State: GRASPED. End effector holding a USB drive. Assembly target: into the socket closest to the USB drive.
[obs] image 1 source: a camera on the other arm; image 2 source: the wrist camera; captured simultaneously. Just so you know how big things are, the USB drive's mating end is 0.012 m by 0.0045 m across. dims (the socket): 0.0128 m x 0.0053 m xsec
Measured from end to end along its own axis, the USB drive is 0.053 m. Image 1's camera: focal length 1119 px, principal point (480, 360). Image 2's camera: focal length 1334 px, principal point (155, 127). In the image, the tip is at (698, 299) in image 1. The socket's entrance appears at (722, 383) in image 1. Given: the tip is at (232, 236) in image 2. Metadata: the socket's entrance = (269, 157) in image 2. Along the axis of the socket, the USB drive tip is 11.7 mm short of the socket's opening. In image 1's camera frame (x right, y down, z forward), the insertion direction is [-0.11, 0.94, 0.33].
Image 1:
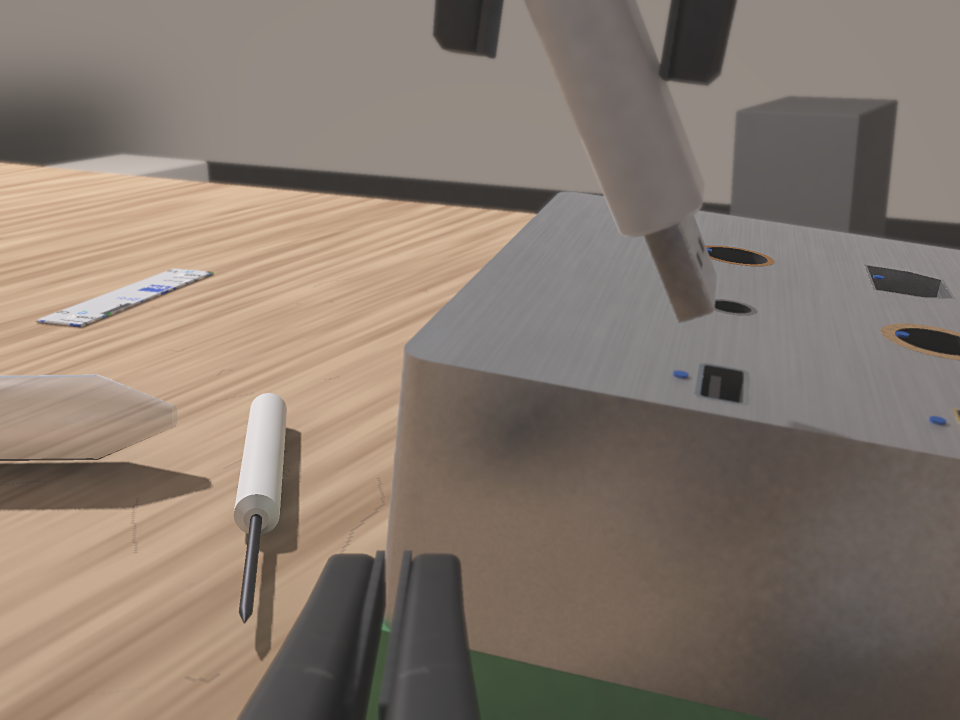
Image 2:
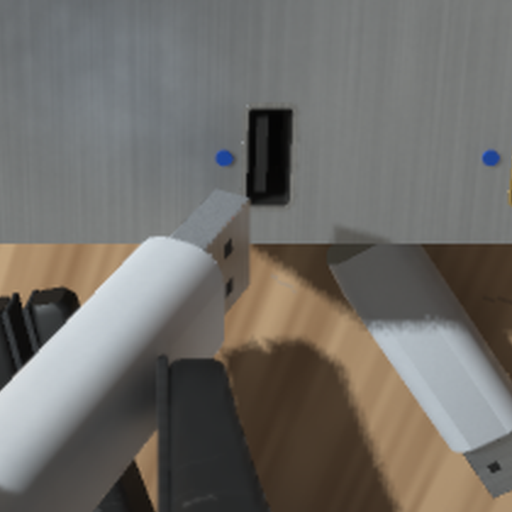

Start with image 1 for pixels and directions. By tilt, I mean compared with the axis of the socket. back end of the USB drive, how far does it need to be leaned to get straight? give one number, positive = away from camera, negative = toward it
+9°
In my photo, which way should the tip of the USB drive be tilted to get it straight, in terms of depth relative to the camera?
Toward the camera
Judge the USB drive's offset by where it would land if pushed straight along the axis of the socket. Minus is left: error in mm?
-4.8 mm
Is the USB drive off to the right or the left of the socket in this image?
The left
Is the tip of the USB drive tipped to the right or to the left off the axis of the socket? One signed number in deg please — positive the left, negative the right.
-29
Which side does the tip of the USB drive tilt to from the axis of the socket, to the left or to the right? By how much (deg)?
right, 29 deg
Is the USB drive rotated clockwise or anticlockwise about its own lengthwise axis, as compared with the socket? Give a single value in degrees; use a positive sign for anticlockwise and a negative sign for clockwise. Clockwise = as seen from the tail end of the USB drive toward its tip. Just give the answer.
0
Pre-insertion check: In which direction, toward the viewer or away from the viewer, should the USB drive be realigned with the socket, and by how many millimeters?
Away from the viewer, 4.8 mm
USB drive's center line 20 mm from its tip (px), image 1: (639, 149)
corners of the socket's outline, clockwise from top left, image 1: (704, 364), (744, 371), (742, 404), (699, 396)
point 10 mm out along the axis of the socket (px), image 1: (737, 309)
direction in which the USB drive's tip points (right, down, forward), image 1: [0.40, 0.86, 0.32]
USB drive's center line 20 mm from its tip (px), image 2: (146, 336)
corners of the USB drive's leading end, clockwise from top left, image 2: (214, 187), (251, 196), (250, 285), (215, 274)
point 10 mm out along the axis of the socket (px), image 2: (276, 192)
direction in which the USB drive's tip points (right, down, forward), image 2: [0.48, -0.45, 0.75]
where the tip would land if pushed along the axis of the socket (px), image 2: (227, 193)
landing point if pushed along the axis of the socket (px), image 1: (682, 388)
